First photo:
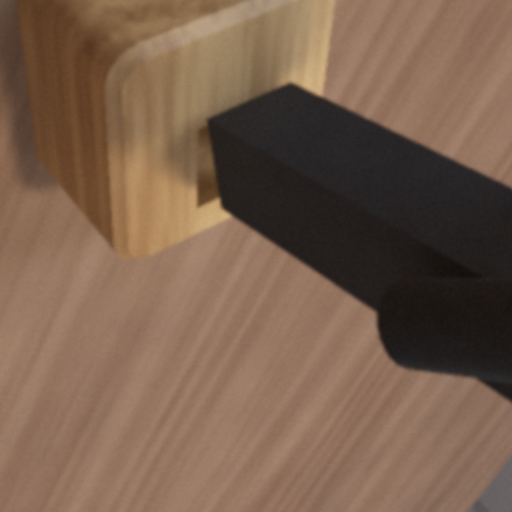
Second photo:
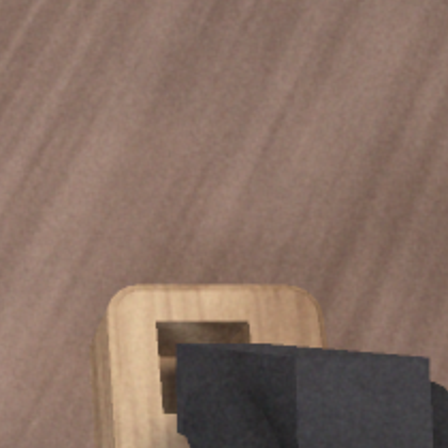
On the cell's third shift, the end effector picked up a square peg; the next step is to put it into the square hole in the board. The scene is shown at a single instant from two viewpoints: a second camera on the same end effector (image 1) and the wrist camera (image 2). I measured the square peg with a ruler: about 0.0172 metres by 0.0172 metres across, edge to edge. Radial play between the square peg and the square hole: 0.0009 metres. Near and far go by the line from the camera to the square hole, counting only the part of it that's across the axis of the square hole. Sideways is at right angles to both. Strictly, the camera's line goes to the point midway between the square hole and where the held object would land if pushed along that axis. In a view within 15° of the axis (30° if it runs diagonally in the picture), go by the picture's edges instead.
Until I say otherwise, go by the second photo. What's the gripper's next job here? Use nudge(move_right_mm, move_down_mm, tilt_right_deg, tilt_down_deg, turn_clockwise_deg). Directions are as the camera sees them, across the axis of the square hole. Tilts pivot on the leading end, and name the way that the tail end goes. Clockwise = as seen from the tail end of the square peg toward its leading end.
nudge(-1.1, -5.4, 0, -17, 0)
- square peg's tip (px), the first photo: (255, 145)
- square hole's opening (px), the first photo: (242, 150)
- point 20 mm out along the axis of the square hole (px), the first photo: (312, 220)
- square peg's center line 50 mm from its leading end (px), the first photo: (470, 268)
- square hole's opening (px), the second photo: (206, 366)
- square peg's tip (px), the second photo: (220, 387)
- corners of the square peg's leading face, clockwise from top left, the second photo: (175, 343), (263, 343), (266, 432), (177, 432)
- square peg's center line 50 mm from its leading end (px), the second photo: (308, 410)
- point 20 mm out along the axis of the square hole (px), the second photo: (231, 339)
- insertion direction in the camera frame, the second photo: [0.00, 0.38, 0.92]
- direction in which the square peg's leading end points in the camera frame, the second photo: [0.00, 0.10, 1.00]
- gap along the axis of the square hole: 4.9 mm
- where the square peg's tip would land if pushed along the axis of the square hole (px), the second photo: (214, 393)
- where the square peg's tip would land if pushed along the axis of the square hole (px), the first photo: (238, 129)
